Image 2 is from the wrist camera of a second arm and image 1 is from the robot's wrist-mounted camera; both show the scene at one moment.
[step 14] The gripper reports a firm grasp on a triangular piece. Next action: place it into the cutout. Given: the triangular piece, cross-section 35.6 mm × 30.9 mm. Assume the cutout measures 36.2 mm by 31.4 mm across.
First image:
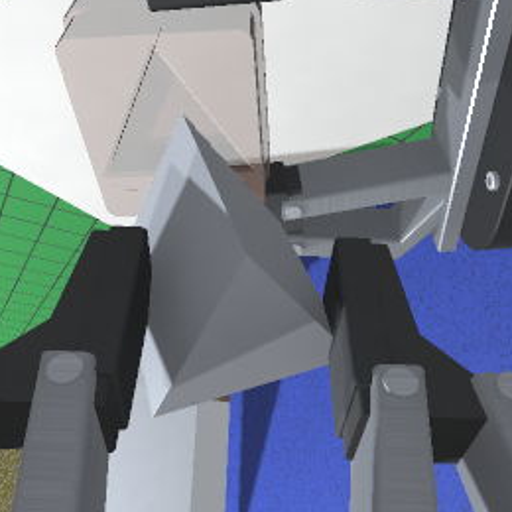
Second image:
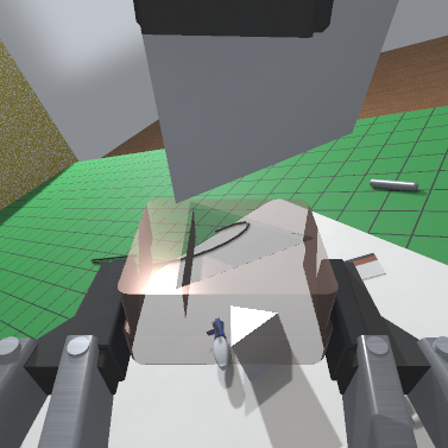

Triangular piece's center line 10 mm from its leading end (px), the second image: [242, 76]
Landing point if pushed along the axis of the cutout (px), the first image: [206, 125]
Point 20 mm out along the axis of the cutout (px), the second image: [228, 162]
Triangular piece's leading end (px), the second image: [240, 131]

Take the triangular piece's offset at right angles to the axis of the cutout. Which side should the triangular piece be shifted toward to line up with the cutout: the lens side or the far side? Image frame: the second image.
the far side

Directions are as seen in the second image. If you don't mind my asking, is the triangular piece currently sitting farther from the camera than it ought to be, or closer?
closer

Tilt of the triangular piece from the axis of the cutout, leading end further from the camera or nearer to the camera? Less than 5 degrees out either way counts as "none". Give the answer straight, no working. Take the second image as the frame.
Further

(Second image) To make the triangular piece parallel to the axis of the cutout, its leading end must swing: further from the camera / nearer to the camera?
Nearer
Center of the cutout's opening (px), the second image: [228, 238]

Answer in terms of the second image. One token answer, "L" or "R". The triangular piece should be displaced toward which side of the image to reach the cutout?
L

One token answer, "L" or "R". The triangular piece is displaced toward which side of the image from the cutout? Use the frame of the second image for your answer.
R
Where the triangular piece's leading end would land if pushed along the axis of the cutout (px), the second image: [237, 259]

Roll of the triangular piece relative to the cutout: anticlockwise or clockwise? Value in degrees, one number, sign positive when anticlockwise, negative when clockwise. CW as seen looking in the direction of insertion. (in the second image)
-1
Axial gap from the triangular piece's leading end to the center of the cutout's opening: 29.5 mm
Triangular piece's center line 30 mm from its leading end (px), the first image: [238, 311]
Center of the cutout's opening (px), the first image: [170, 135]
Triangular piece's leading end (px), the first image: [195, 204]
